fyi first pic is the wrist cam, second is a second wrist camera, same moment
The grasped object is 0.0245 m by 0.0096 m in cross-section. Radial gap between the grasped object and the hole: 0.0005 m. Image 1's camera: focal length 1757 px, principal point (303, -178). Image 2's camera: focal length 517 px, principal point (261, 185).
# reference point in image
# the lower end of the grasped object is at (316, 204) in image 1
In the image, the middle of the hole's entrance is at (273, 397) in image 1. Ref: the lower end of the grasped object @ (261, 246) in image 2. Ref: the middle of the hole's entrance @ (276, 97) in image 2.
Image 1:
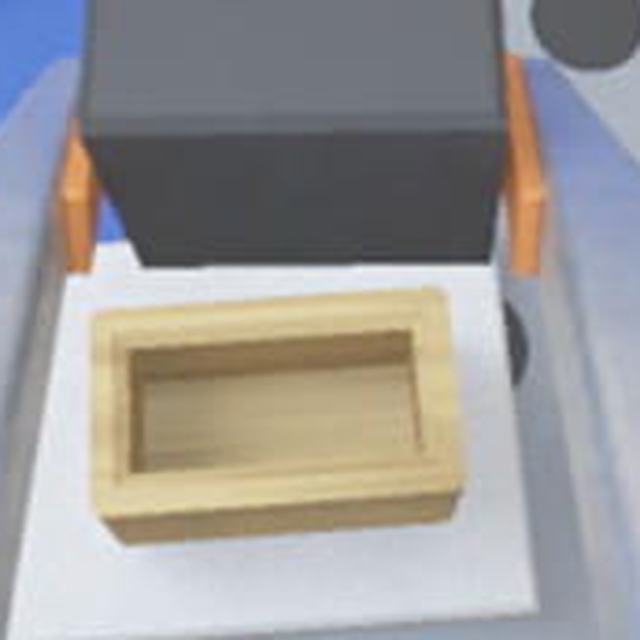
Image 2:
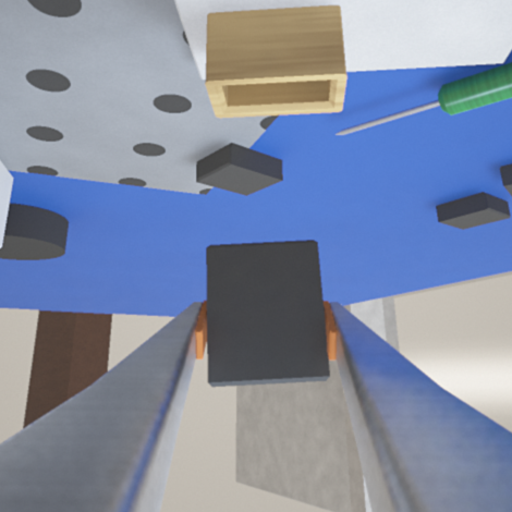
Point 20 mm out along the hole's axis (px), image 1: (264, 342)
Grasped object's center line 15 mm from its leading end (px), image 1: (305, 132)
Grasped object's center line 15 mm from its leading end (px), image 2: (265, 314)
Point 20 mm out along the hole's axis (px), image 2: (279, 174)
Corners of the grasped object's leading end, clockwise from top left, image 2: (210, 244), (313, 239), (310, 248), (213, 253)
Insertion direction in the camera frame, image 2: [-0.02, -0.93, 0.36]
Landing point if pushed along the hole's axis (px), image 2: (259, 110)
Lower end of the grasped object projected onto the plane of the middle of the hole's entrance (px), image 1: (321, 325)
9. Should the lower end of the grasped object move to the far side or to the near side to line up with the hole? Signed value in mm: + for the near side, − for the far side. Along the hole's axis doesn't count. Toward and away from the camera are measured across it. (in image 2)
6.1
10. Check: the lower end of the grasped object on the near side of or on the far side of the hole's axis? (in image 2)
Far side
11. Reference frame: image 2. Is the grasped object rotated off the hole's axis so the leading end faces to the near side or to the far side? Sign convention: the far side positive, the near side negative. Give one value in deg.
0
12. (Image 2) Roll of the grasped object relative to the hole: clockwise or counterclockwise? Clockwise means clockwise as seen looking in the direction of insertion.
Clockwise
